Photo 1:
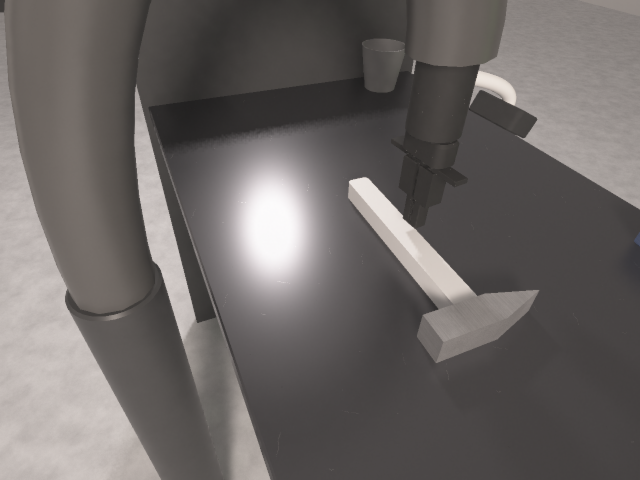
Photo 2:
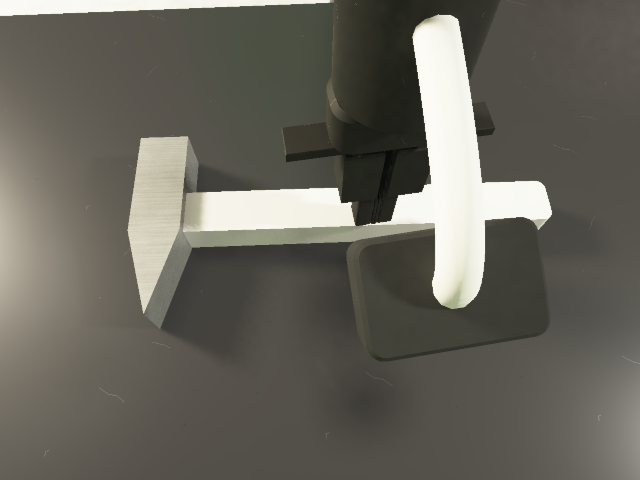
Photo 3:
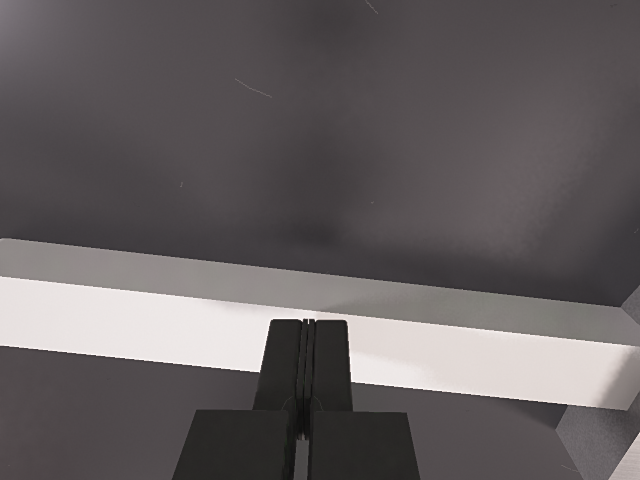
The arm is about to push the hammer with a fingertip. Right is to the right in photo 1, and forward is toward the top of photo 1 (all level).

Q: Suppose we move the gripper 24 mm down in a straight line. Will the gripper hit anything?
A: Yes.
